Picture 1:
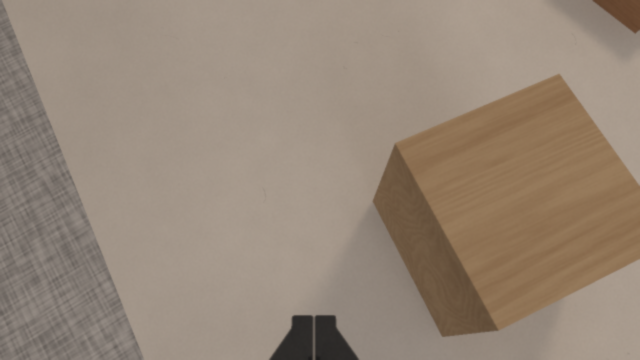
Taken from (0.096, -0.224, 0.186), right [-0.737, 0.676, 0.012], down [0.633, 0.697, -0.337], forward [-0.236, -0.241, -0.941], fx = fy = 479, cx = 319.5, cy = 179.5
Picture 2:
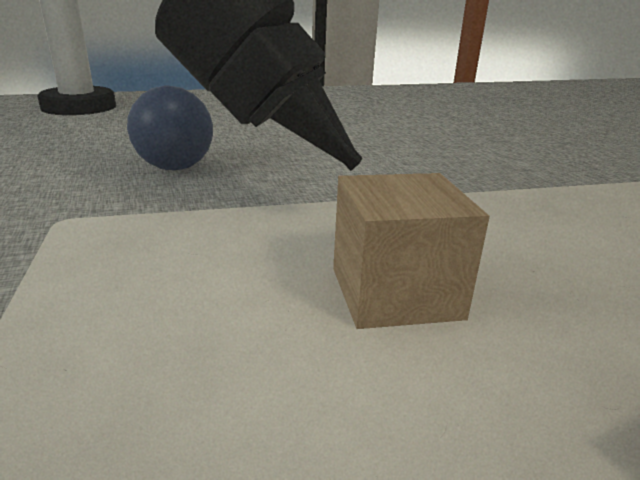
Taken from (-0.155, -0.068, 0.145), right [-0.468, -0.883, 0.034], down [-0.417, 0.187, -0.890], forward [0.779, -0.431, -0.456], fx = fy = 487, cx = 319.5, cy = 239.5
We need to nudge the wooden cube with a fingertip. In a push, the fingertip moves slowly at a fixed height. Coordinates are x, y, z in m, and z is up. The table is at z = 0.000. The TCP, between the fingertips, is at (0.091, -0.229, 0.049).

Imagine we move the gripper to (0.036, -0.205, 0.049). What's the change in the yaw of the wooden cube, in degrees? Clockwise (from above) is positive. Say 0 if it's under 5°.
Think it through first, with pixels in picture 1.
The push goes from (313, 325) to (512, 253).
In picture 1, it goes mostly right.
The center of mass is at (495, 216). Projected to the push's height, it's at (519, 198).
The push's line passes below the center of mass.
Pushing right, below the center of mass, turns it counterclockwise.
Answer: -20

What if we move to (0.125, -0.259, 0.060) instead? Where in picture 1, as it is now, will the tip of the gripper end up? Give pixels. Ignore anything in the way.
(134, 325)

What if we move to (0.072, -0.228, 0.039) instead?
(364, 283)

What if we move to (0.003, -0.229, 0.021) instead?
(489, 161)
